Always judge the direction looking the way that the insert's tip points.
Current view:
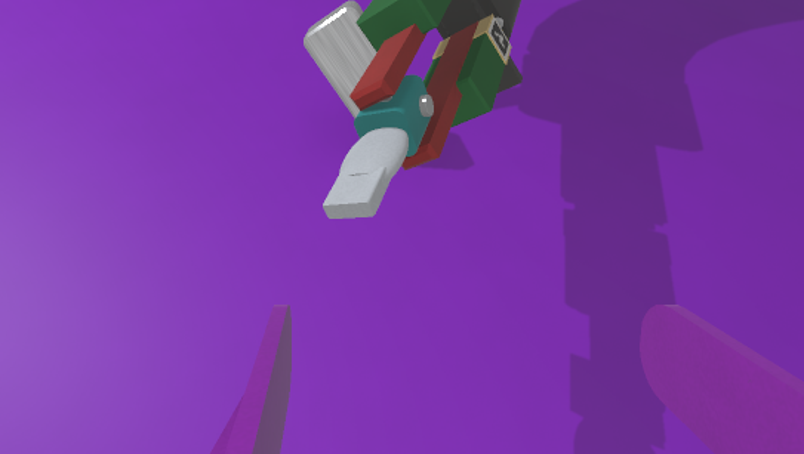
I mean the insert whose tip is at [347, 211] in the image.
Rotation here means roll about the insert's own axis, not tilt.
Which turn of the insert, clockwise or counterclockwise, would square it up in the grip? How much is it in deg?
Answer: 15.9° clockwise

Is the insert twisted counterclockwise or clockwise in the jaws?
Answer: Counterclockwise
